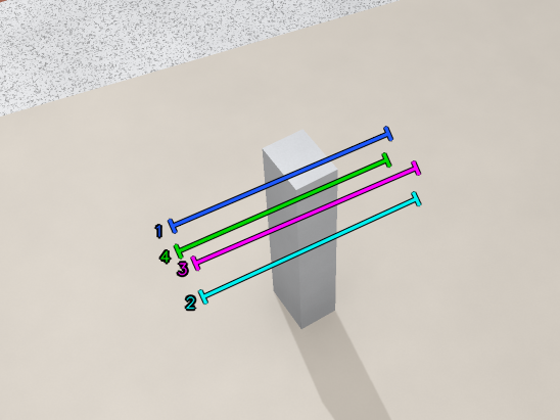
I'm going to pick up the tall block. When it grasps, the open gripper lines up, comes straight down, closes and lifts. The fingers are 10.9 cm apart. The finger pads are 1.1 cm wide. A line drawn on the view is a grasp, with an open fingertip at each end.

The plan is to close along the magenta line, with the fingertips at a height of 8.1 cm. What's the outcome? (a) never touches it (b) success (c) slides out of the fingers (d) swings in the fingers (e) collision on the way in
b
